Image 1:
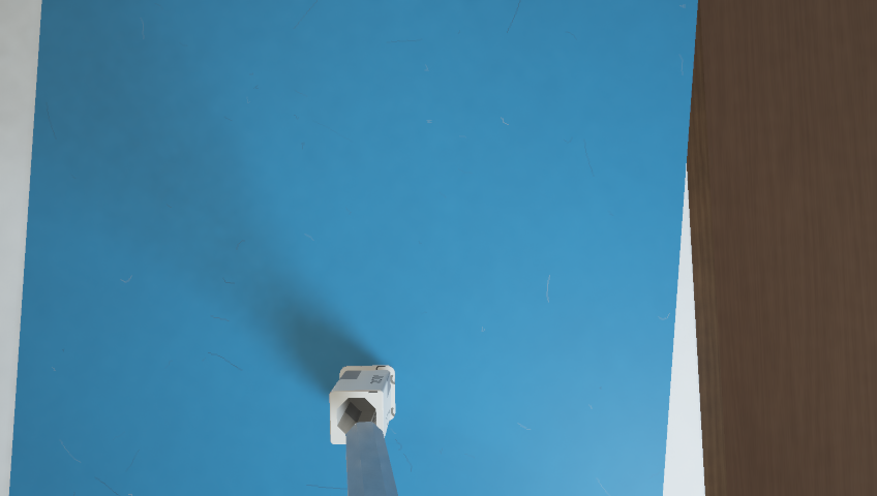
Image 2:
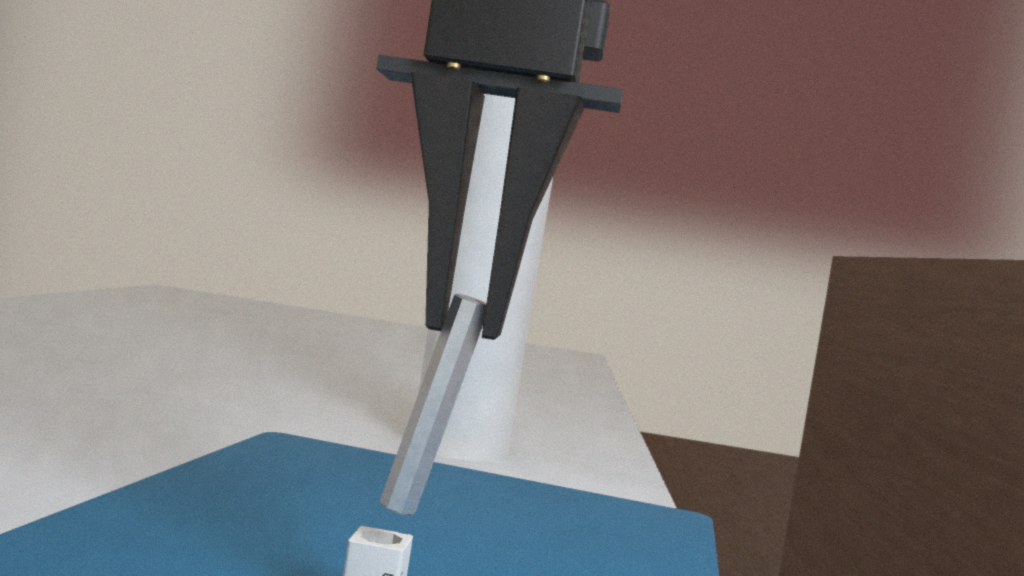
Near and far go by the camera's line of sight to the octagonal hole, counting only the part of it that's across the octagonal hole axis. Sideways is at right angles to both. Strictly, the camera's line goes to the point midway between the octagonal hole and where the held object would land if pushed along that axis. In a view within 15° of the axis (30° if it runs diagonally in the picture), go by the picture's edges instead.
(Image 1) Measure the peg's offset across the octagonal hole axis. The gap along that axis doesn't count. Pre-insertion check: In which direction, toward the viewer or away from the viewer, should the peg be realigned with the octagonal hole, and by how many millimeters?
Toward the viewer, 1.5 mm
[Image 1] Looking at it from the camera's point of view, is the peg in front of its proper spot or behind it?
behind
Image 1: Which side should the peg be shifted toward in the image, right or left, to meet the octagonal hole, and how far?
Left, 6.2 mm
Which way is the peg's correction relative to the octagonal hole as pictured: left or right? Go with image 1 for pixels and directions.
Left
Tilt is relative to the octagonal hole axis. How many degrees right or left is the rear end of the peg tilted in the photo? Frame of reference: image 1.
10° right.
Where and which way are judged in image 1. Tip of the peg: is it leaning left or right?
Left.
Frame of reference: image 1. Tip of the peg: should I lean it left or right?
Right.
